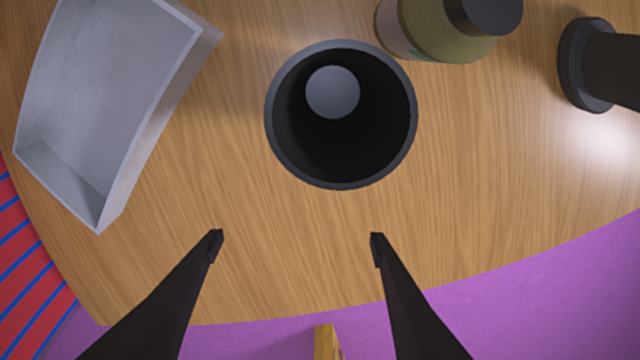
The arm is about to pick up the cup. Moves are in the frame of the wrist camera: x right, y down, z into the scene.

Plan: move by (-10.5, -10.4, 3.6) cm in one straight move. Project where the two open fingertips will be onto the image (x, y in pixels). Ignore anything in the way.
(108, 66) and (188, 55)

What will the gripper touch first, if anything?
The cup

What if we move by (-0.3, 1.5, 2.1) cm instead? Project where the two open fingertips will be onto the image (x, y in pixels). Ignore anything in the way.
(232, 255) and (357, 258)

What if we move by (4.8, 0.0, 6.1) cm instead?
(326, 218) and (425, 218)

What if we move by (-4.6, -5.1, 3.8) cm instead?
(172, 136) and (277, 134)

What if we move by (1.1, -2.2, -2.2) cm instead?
(231, 186) and (407, 188)
